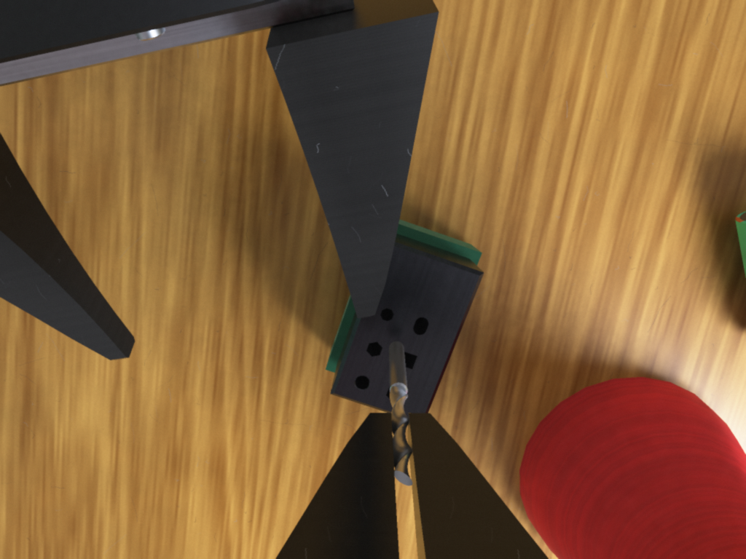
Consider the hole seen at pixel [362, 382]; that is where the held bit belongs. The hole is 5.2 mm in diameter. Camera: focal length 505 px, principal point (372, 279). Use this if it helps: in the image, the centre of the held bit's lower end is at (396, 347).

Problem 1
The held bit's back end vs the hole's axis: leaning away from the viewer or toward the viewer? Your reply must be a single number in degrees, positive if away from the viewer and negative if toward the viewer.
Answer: +4.2
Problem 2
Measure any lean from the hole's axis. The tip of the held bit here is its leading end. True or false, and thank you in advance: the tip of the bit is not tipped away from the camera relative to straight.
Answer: True
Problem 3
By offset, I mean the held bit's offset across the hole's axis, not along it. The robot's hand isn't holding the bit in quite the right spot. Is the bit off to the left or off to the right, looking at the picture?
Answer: It's off to the right.
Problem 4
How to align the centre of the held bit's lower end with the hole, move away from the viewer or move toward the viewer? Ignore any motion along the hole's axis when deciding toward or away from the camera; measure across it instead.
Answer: away
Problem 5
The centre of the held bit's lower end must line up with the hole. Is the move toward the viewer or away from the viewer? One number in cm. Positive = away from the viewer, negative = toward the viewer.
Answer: +1.64
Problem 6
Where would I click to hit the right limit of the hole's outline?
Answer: (369, 382)
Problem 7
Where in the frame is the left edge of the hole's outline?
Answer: (354, 382)
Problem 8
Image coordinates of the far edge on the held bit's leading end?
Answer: (396, 353)
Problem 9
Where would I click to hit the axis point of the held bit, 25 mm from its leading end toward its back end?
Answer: (398, 382)
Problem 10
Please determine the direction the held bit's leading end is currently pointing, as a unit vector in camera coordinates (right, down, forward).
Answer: [0.02, -0.27, 0.96]
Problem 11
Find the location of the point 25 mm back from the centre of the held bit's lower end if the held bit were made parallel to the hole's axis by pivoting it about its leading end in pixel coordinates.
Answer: (399, 376)
